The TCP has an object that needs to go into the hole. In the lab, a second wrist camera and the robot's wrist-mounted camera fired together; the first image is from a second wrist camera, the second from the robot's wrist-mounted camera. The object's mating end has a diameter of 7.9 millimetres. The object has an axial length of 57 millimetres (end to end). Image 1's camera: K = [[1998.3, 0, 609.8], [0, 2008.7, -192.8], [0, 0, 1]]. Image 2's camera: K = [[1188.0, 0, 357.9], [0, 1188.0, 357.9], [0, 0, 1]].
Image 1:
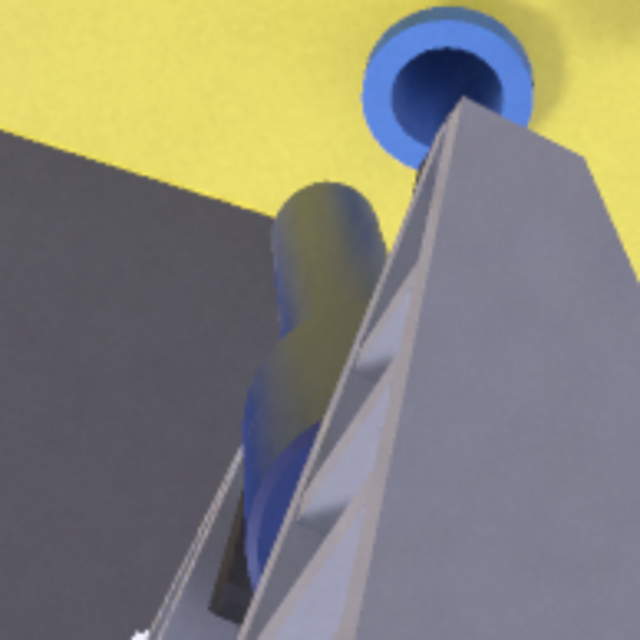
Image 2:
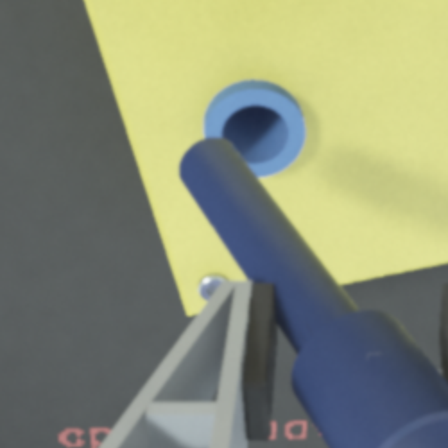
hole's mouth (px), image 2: (255, 134)
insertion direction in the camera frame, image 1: [-0.03, -0.31, 0.95]
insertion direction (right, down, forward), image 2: [-0.14, -0.66, 0.74]
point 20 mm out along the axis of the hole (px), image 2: (266, 217)
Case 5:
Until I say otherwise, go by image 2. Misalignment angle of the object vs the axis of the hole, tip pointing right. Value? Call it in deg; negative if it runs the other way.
-18.2
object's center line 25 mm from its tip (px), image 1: (345, 333)
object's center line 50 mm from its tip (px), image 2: (391, 420)
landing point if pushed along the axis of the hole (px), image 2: (201, 100)
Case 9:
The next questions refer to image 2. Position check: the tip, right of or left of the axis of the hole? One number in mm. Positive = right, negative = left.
-6.6
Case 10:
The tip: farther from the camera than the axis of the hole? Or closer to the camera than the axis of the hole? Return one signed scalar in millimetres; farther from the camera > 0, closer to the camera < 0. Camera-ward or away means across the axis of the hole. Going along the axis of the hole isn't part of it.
-5.9
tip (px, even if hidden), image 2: (206, 162)
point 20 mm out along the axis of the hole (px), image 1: (433, 225)
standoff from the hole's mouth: 15.5 mm
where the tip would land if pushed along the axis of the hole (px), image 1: (345, 134)
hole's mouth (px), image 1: (447, 99)
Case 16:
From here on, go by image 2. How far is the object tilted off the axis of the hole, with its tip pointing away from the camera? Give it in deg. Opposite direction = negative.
-1.0
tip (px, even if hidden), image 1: (325, 232)
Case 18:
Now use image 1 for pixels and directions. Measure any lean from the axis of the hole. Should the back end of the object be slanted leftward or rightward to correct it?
It should be slanted leftward.
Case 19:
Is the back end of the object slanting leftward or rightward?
It slants rightward.
